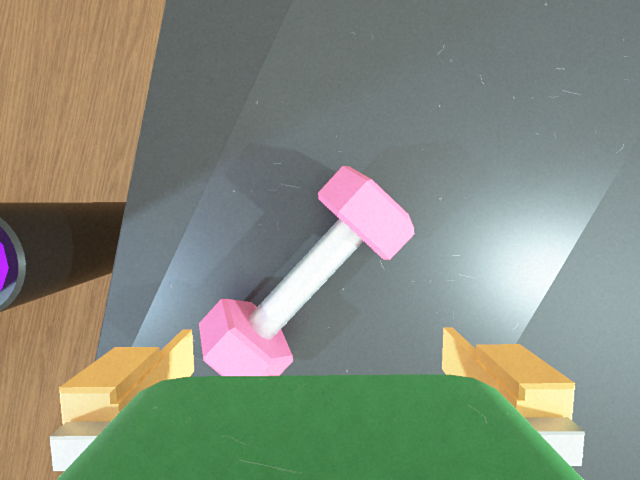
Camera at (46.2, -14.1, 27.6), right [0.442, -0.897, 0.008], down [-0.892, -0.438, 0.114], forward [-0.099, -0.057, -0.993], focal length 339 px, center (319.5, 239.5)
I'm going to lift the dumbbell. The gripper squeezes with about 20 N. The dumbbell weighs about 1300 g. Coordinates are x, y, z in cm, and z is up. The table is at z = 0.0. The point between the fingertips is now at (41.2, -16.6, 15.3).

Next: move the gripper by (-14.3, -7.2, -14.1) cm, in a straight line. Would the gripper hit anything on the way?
No.

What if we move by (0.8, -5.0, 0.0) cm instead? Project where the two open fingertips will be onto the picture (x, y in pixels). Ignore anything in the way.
(319, 385) and (564, 383)
